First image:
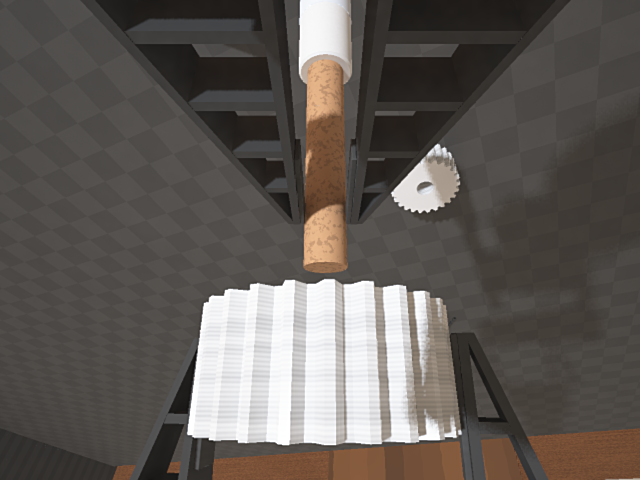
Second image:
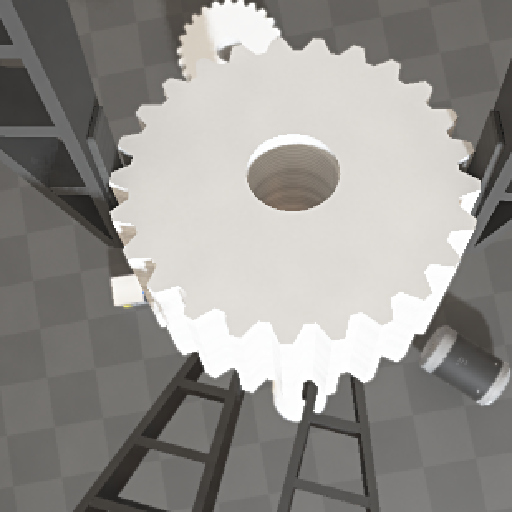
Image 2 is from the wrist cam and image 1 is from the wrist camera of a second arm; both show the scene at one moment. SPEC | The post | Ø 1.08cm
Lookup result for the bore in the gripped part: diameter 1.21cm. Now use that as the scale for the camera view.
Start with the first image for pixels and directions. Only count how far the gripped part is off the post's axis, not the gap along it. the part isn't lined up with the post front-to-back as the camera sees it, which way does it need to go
back, away from the camera
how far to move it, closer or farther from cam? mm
farther, 12.6 mm
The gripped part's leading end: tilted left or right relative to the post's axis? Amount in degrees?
0.1° right
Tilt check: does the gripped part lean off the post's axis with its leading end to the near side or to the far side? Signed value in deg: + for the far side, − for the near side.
3.6
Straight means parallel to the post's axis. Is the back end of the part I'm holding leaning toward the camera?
Yes.
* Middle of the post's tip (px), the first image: [325, 267]
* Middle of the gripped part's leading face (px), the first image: [324, 312]
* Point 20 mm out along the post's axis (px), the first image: [325, 352]
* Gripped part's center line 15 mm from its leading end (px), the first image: [324, 392]
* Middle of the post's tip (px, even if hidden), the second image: [308, 233]
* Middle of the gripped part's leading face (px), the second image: [293, 252]
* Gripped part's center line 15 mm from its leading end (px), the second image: [293, 199]
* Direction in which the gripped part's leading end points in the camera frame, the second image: [0.03, 0.44, 0.90]
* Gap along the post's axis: 1.29 cm
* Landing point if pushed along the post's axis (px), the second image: [292, 290]
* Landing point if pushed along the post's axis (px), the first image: [324, 252]
